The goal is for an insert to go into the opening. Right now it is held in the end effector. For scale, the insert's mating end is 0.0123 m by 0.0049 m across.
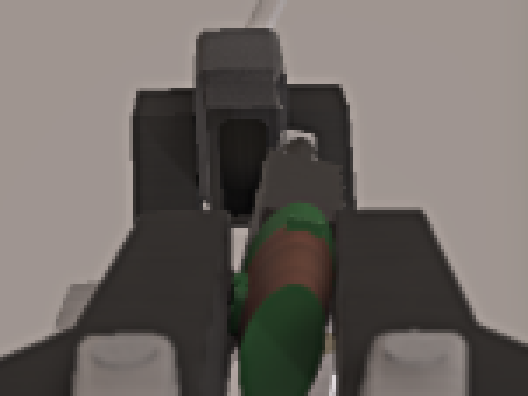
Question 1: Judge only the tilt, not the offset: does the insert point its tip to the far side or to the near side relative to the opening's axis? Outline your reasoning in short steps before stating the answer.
If it were straight, the insert would be seen about 22° from end-on
It's seen about 18° from end-on
Its tail end leans 22 - 18 = 4° to the near side, so its tip points to the far side
Final answer: Far side
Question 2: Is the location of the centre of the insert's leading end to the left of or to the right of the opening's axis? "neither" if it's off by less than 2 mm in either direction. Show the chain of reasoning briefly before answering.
Tip at [289, 174], opening at [244, 168]
Gap along the axis ≈ 3.5 mm
Pushed straight in, it lands at [287, 164]
Its miss has a component of 43.7 px right
Scale that way ≈ 7.31 px/mm
Offset = 43.7 / 7.31 = 6.0 mm
Final answer: Right
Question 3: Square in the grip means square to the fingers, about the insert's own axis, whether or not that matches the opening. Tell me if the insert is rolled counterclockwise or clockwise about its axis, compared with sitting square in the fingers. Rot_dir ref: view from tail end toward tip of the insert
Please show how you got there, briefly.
Across its tip, its midline runs from [272, 170] to [306, 178]
Square in the fingers, that would run from [272, 174] to [306, 173]
So it's rolled about 14° clockwise
Final answer: Clockwise
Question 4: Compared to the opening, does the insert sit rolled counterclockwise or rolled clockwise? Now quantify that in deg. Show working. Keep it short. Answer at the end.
Across its tip, its midline runs from [272, 170] to [306, 178]
Matched to the opening, that would run from [272, 174] to [306, 173]
So it's rolled about 14° clockwise
Final answer: 14° clockwise
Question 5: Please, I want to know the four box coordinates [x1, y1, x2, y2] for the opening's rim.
[217, 118, 269, 216]
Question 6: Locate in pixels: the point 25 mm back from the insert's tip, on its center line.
[286, 244]
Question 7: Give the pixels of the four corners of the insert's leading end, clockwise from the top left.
[282, 128], [316, 136], [296, 218], [262, 210]
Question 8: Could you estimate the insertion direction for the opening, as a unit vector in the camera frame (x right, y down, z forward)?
[-0.07, -0.50, 0.87]
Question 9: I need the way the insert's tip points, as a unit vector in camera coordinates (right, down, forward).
[0.01, -0.45, 0.89]
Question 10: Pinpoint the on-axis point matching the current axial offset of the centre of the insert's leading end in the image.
[245, 178]
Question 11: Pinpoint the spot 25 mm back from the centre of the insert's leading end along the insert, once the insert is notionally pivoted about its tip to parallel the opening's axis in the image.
[302, 255]
